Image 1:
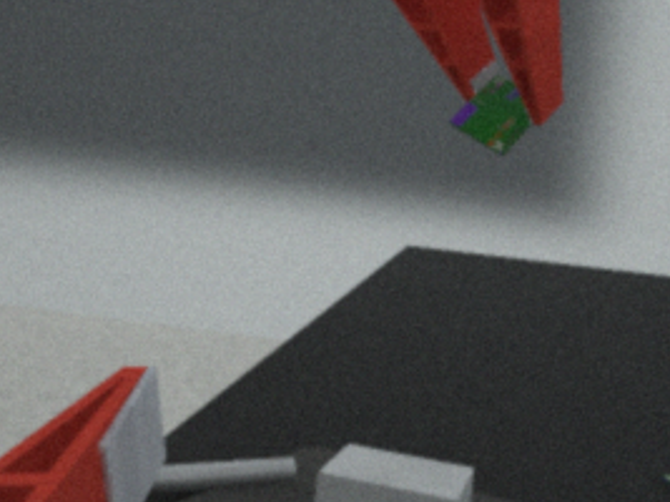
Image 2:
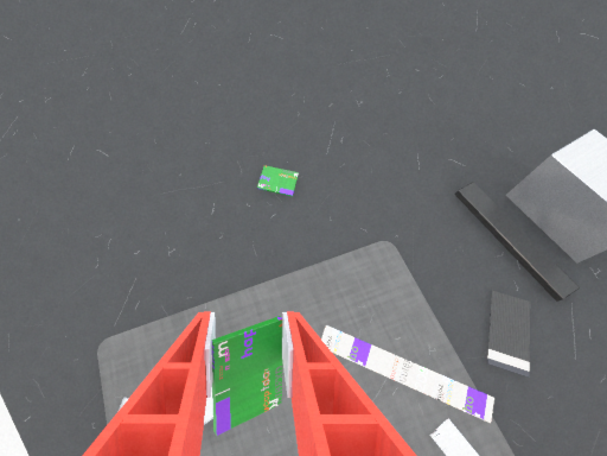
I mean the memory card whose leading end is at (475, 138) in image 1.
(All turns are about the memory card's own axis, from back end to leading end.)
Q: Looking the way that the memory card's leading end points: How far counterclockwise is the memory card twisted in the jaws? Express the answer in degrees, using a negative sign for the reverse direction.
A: 31.2
